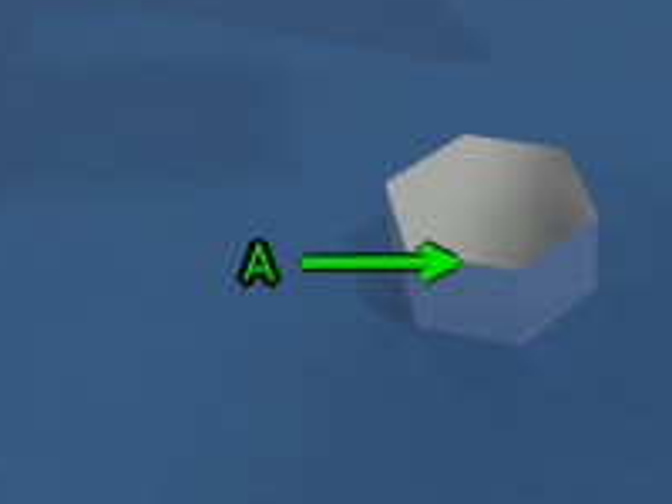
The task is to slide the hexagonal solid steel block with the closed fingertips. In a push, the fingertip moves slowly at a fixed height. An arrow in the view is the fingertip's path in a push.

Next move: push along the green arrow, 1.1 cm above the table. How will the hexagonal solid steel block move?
It slides, and turns counterclockwise by about 20° (seen from above).
